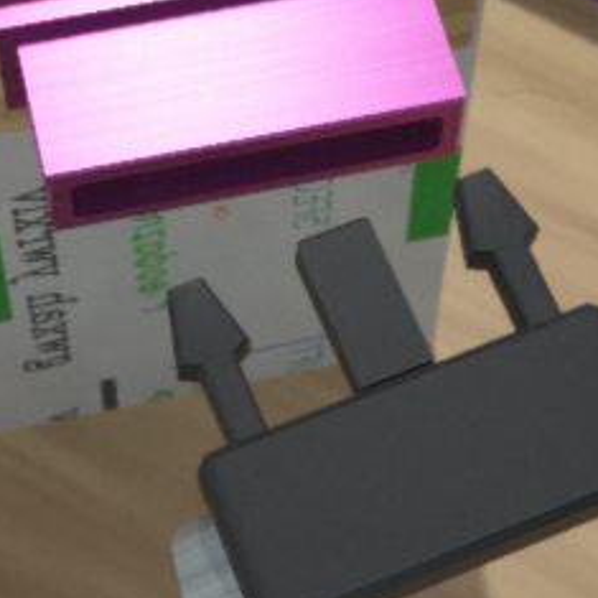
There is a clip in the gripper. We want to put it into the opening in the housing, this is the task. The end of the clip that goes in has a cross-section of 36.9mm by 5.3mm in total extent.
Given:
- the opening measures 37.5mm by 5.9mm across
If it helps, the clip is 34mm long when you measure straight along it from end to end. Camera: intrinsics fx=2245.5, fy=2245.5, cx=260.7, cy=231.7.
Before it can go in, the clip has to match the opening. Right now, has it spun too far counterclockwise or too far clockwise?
counterclockwise

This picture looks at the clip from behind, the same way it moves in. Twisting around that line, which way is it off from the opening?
Counterclockwise.

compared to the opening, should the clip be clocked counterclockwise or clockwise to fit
clockwise

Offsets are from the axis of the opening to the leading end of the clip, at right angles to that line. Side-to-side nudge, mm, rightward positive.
-5 mm

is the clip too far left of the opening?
no

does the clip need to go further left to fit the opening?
yes

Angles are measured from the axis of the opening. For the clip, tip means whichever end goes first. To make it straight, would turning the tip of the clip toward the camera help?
No

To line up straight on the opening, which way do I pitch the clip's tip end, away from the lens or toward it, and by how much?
Away from the lens, 11°

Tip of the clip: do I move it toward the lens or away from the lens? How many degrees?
Away from the lens, 11°

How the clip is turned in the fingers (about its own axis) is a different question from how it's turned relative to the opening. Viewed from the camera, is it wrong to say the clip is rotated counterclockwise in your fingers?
Yes

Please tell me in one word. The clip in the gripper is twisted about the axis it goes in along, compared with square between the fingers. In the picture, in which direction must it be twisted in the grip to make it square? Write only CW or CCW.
CCW

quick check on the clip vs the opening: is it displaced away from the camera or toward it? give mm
toward the camera, 3 mm

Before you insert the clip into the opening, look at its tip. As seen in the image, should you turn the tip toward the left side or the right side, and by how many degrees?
The right side, 8 degrees
